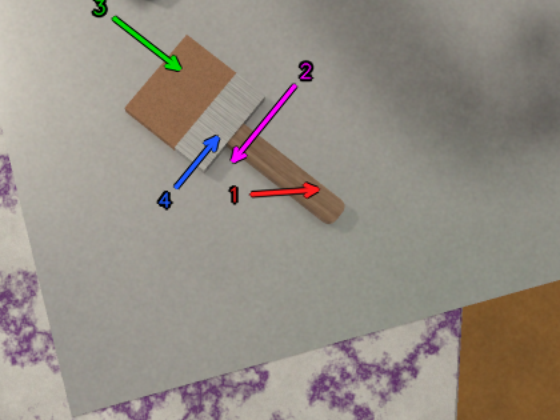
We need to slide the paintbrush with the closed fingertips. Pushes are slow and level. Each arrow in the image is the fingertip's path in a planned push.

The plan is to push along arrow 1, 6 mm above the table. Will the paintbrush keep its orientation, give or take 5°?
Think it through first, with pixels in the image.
The push goes from [252, 194] to [316, 189].
In the image, it goes mostly right.
The center of mass is at [223, 126].
The push's line passes below the center of mass.
Pushing right, below the center of mass, turns it counterclockwise.
Answer: No.
